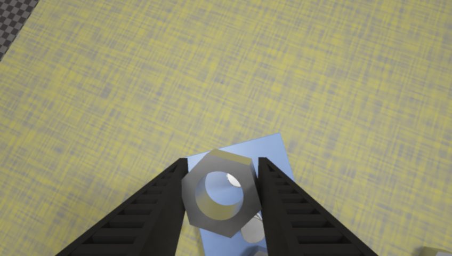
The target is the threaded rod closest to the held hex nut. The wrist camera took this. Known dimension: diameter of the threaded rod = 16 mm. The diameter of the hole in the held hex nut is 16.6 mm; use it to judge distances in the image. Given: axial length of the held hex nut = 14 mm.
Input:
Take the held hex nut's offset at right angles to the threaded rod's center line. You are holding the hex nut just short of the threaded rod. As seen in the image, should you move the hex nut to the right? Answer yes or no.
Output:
Yes
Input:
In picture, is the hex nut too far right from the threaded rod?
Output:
No
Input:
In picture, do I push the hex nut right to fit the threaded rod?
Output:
Yes
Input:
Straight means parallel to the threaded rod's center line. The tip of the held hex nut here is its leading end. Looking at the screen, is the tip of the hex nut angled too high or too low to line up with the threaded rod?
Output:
Too high
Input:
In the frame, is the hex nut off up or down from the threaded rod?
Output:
down
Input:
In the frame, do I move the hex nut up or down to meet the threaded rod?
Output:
up
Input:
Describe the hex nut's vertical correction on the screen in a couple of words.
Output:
Move it up
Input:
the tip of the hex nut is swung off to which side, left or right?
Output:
right
